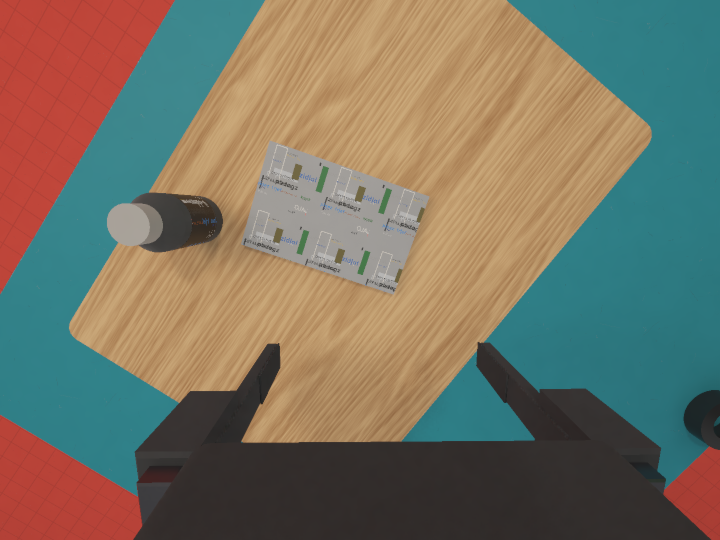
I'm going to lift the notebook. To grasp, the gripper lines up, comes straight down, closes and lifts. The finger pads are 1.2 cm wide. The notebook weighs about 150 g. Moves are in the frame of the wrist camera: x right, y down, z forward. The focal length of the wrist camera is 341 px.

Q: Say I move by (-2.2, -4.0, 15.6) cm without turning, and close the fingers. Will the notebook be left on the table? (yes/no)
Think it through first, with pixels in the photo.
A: Open fingertips: (295, 270) and (396, 269)
Their height above the table: 1.6 cm
Way in: clear.
Between the pads: nothing. They close 0.3 cm short of it.
Answer: yes
